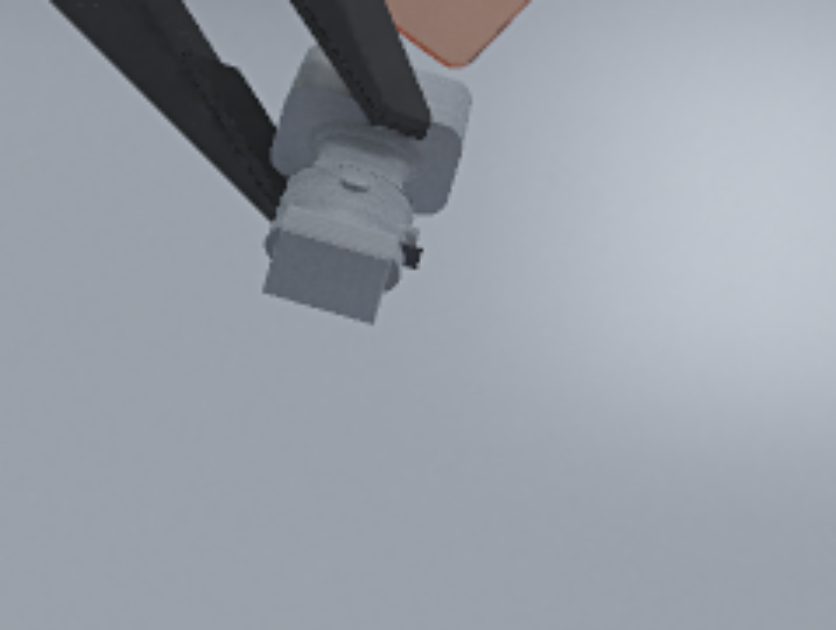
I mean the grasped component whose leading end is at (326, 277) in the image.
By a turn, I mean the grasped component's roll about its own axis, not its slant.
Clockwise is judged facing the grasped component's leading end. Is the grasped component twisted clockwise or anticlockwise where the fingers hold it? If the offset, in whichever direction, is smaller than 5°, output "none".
anticlockwise
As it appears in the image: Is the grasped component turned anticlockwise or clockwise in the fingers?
anticlockwise
